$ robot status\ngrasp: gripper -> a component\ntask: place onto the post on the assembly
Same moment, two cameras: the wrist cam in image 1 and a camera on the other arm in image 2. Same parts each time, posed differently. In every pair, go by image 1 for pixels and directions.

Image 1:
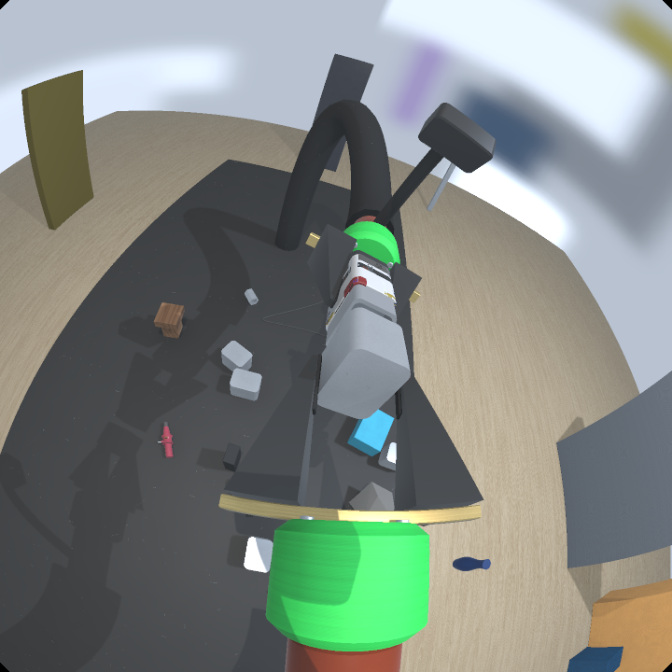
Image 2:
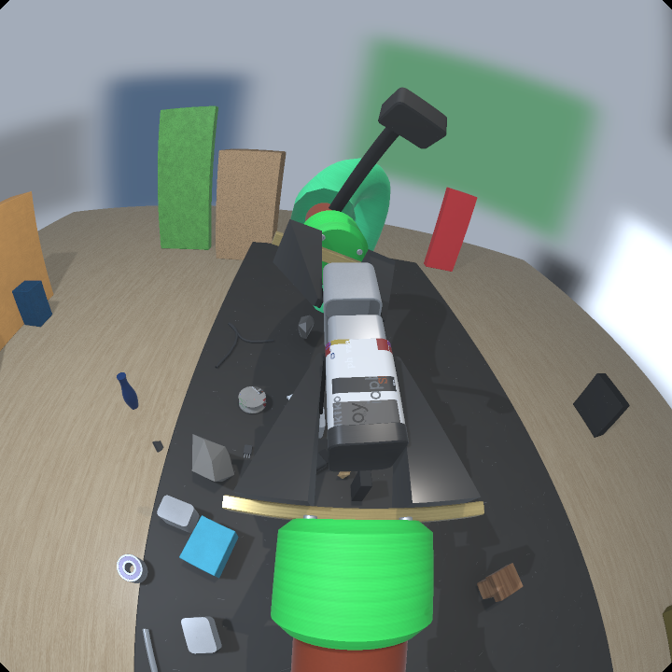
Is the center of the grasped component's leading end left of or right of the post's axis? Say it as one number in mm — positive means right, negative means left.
0.0
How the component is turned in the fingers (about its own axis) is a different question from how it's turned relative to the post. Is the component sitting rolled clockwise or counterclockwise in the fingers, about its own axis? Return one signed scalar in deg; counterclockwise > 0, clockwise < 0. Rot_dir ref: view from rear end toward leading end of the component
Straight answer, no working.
-25
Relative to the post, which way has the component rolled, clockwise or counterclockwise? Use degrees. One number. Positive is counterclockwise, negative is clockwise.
0
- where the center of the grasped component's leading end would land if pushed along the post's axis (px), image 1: (360, 333)

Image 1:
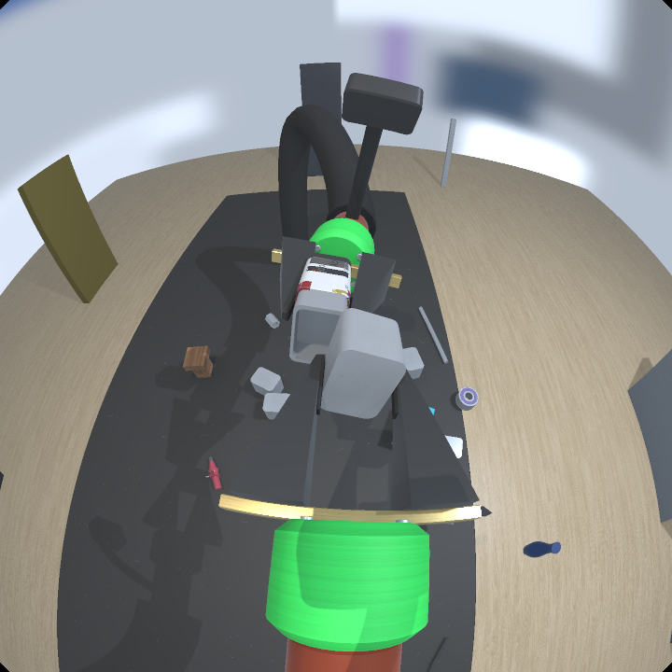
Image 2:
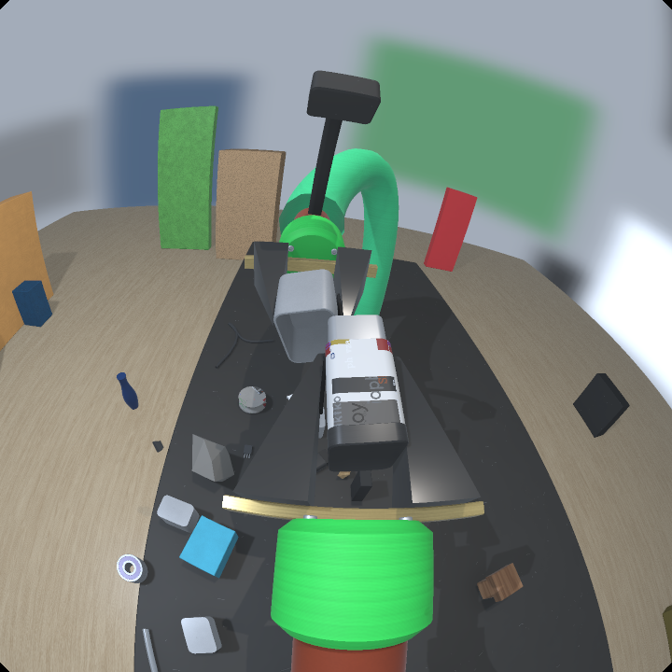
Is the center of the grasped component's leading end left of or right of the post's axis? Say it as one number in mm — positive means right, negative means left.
+23.8
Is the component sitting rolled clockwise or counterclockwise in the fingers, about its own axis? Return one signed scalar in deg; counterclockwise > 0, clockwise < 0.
-14
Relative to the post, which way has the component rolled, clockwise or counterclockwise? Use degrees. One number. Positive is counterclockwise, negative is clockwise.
-7
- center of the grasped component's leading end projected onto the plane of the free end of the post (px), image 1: (359, 343)

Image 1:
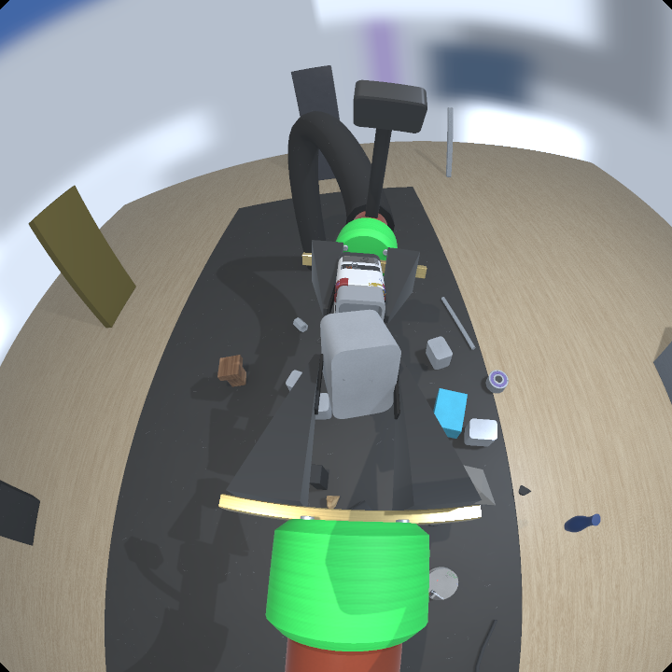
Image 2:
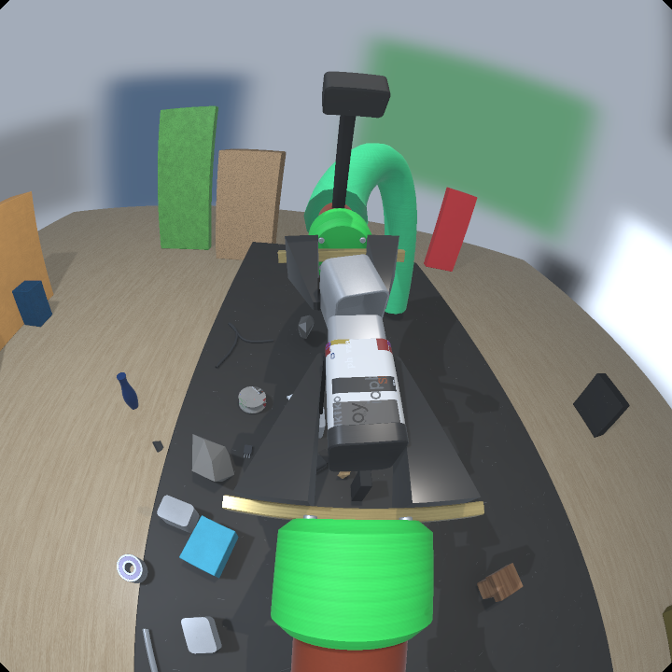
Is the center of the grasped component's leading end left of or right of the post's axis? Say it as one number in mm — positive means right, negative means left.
-4.8
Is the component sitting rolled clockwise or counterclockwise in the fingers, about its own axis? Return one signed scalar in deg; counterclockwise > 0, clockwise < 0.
+3
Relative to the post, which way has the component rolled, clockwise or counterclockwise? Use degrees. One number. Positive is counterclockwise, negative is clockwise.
+3
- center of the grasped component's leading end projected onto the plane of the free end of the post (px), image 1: (350, 328)
